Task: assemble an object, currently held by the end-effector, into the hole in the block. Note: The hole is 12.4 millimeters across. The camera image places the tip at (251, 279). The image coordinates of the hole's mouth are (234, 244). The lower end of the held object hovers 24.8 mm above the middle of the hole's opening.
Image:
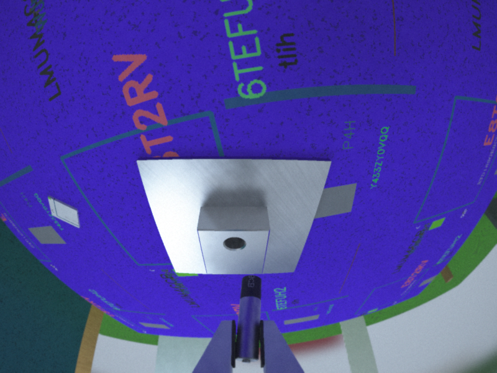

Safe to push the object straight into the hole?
Not yet. Swing the object's back end 6 degrees right and 4 degrees to the far side, pivoting on its tip. Move the object 9.1 mm left. Then guide it straight in.
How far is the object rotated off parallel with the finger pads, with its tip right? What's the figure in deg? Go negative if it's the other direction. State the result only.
4
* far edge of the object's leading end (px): (251, 284)
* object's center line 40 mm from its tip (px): (247, 351)
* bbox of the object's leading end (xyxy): [242, 274, 261, 284]
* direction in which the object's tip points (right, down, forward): [0.06, -0.56, 0.82]
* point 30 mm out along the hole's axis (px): (234, 289)
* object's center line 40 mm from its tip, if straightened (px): (256, 352)
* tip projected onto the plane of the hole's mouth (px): (249, 243)
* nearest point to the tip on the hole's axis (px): (234, 280)
